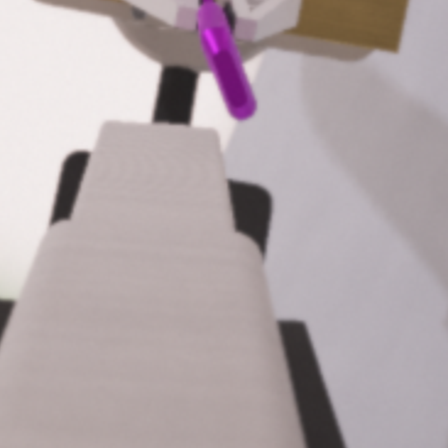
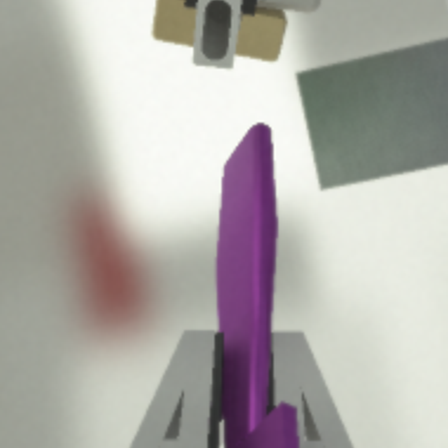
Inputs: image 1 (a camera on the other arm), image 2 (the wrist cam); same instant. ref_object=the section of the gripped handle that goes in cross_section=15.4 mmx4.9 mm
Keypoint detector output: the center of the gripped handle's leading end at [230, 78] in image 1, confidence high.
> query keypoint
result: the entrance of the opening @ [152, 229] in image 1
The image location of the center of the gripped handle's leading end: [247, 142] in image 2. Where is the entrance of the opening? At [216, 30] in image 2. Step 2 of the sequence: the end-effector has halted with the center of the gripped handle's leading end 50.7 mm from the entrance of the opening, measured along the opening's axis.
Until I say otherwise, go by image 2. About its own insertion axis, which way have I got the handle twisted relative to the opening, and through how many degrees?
Clockwise, through 25 degrees.

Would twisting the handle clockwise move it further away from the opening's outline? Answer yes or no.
Yes

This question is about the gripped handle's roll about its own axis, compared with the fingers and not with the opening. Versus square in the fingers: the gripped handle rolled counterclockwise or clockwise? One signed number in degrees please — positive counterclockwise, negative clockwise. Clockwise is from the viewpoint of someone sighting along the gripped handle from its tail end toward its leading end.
-32

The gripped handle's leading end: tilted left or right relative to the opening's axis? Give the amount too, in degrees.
0 degrees

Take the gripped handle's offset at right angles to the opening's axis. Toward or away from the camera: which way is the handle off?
Away from the camera

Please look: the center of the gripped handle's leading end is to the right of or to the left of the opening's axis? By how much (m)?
right, 0.0096 m
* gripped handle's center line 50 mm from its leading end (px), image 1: [218, 31]
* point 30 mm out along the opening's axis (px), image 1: [158, 155]
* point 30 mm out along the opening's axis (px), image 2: [210, 71]
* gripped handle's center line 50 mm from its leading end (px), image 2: [245, 303]
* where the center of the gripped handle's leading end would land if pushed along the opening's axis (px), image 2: [248, 57]
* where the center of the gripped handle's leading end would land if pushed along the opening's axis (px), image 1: [254, 171]
